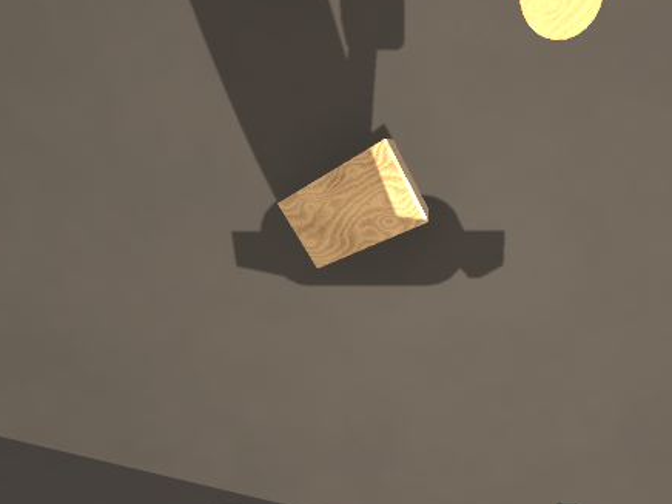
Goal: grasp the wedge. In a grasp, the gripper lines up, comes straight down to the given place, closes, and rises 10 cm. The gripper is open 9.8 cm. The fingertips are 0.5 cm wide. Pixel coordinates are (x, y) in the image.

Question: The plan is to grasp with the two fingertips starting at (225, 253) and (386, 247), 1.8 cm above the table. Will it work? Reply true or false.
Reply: false
